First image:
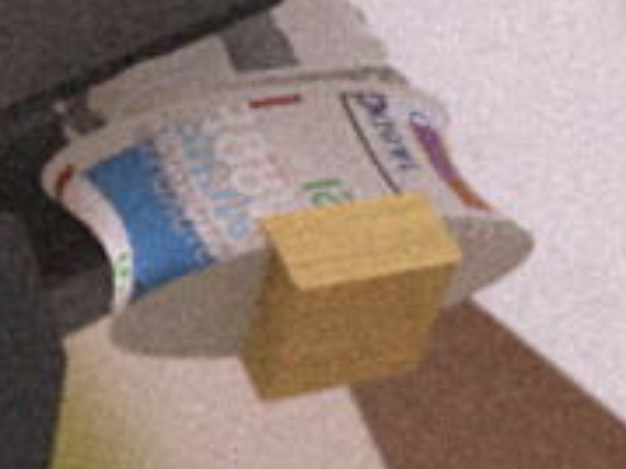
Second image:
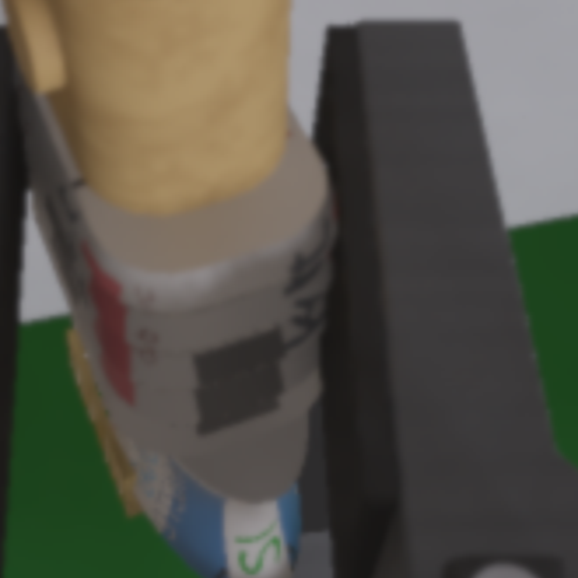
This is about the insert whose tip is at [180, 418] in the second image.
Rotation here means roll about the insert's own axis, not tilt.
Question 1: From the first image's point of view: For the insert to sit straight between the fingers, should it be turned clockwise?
no

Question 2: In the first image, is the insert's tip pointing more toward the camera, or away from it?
toward

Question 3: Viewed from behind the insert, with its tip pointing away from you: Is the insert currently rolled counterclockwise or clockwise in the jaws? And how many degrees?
counterclockwise, 20.3 degrees

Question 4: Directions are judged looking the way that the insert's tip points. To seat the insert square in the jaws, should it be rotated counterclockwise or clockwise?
clockwise

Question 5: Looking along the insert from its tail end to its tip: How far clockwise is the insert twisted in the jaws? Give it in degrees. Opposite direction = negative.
-20.3
